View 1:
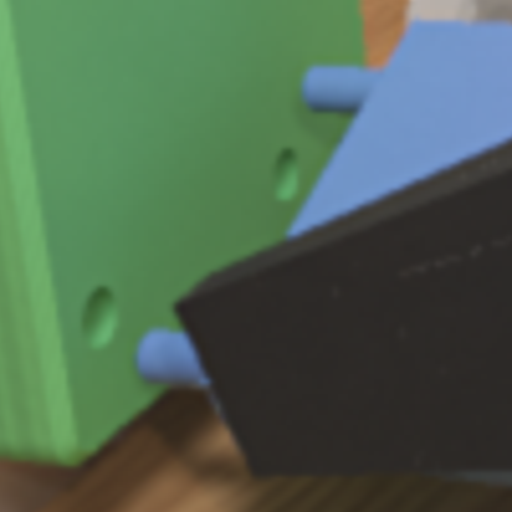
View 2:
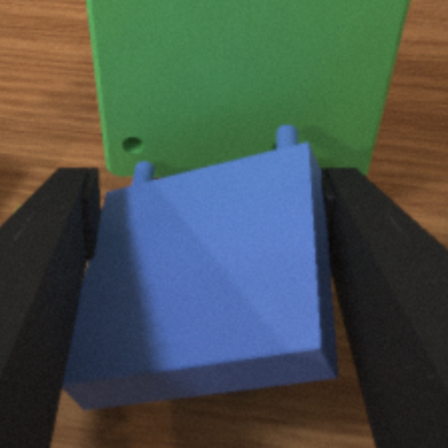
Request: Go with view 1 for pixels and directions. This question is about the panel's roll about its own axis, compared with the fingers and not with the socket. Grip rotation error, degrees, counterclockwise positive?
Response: +24°
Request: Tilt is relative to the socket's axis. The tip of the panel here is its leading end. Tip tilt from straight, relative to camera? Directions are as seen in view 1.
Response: 4° away from the camera.
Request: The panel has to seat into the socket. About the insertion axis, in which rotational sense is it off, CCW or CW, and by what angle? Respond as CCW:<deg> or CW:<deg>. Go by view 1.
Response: CCW:24
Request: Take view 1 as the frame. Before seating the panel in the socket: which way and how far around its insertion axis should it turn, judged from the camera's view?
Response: clockwise 24°
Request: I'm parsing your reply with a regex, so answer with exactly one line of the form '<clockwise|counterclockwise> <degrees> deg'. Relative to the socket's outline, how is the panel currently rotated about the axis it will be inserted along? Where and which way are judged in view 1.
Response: counterclockwise 24 deg
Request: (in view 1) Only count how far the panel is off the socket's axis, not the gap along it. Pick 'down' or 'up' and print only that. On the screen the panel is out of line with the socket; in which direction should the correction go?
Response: down
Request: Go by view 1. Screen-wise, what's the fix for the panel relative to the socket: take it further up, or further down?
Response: Take it further down on the screen.
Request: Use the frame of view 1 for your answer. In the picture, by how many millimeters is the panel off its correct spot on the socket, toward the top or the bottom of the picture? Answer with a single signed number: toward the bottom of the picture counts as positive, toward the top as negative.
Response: -3.2 mm
